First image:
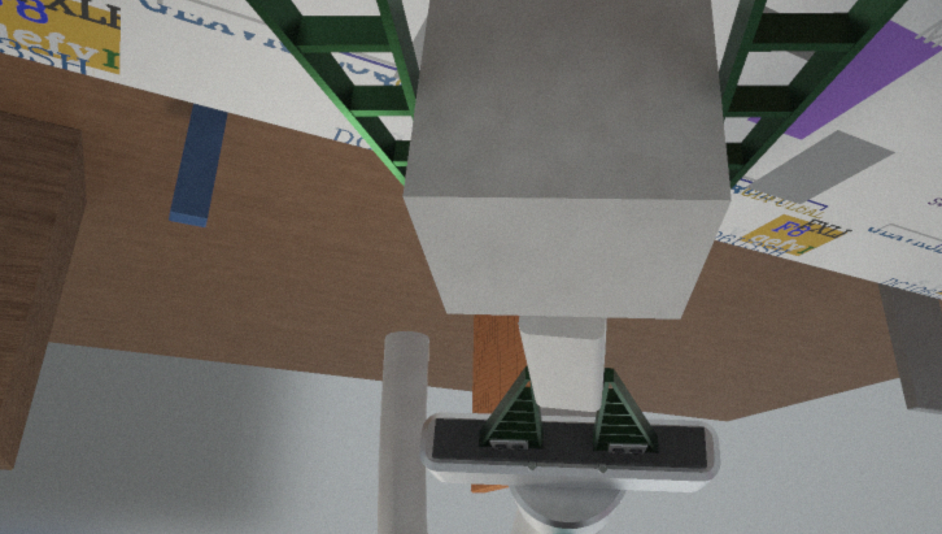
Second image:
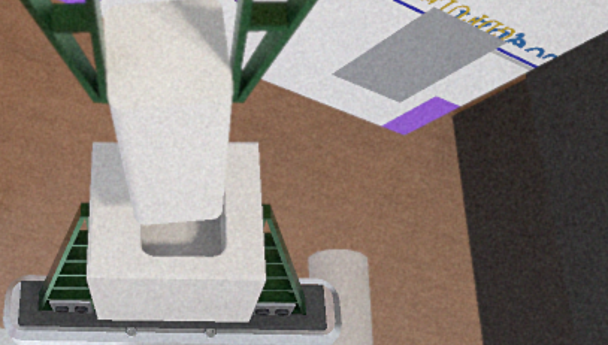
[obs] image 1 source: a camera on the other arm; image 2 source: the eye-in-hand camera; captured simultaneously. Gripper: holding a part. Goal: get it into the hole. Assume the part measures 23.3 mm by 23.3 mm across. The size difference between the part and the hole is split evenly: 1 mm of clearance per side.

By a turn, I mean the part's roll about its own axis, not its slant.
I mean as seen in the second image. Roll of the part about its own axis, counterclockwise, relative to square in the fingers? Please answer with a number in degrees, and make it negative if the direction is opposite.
5
